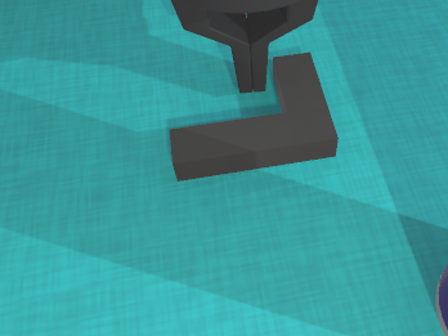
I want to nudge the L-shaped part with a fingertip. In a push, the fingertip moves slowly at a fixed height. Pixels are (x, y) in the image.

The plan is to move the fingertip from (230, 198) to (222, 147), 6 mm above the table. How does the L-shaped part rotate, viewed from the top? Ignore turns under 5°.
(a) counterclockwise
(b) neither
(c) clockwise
c
